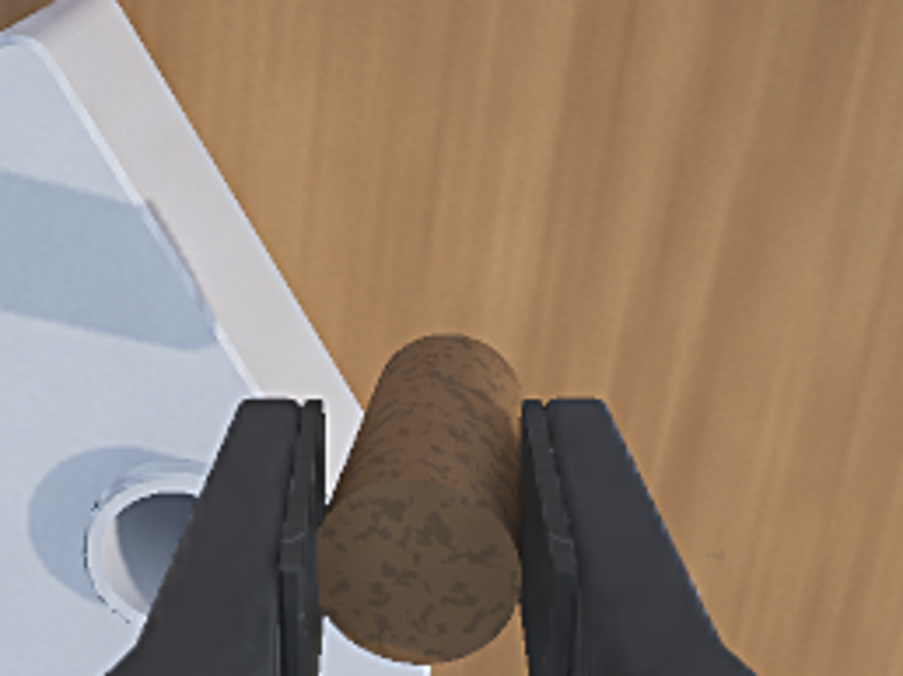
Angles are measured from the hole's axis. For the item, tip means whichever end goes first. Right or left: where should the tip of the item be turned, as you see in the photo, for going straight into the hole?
left
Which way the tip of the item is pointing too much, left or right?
It points too much to the right.
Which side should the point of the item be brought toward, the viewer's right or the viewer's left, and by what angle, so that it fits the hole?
The viewer's left, 6°
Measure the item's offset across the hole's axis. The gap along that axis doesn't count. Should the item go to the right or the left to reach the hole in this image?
The left
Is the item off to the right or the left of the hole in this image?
The right
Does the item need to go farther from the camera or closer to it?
Farther from the camera, by 21 mm.
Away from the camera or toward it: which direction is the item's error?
Toward the camera.
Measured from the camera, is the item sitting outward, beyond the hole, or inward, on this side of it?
Inward
